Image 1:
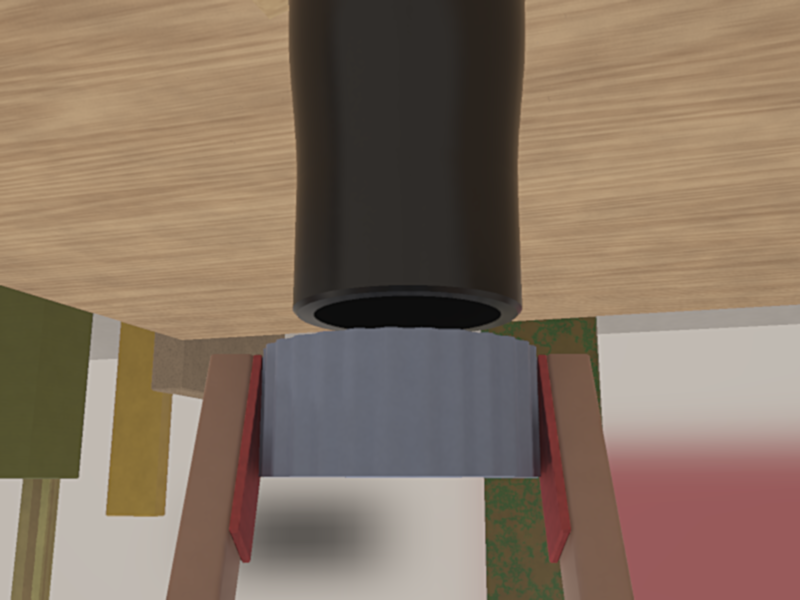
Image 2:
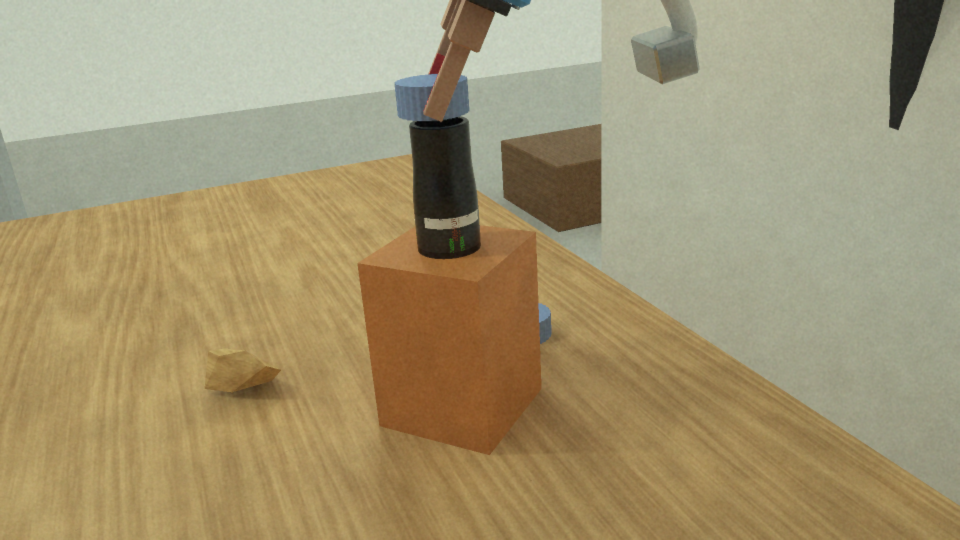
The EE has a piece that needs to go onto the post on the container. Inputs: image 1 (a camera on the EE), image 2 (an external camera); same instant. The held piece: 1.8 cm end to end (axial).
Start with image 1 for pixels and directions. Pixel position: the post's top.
(407, 316)

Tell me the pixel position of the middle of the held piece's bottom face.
(399, 352)

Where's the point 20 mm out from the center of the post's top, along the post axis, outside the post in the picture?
(407, 452)

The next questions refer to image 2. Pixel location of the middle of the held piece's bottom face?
(433, 112)

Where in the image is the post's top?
(438, 121)

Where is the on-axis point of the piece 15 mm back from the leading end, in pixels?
(431, 86)

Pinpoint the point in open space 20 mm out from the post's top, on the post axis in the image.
(435, 86)

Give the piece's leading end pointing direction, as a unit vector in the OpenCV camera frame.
[0.06, 0.92, 0.40]

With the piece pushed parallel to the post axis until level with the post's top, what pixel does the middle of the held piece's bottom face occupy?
(434, 121)

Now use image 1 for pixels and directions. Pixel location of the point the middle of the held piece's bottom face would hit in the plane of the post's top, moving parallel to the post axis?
(399, 319)

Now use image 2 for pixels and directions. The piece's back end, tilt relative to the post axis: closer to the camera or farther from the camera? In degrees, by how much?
0.0 deg

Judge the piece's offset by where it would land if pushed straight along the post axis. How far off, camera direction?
1.0 mm too far from the camera.

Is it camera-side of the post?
No.
